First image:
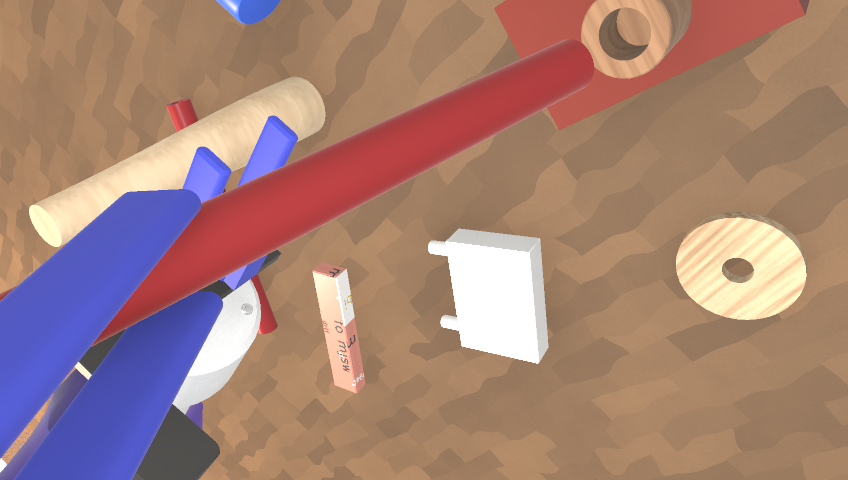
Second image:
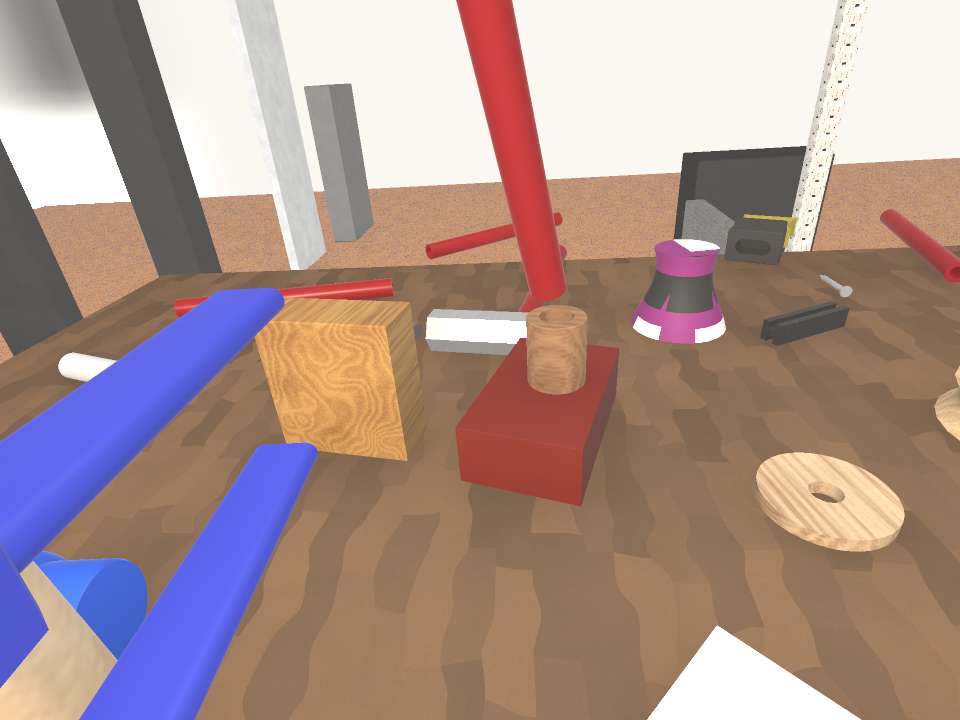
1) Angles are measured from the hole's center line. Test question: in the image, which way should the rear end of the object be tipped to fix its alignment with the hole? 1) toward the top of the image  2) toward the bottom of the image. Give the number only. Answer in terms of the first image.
1
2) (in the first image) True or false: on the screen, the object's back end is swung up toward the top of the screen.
False
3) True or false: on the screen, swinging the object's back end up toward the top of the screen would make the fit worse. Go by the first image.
False
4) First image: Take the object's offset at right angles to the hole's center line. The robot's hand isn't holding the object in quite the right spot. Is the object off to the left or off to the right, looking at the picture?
It's off to the left.
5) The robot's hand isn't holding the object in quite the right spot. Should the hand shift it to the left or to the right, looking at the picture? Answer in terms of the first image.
It should shift it to the right.
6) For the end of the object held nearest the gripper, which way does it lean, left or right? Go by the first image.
left
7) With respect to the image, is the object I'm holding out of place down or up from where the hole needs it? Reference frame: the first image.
down
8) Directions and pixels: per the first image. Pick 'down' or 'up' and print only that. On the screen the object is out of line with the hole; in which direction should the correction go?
up
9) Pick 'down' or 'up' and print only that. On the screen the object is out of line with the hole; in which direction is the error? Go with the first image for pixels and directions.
down
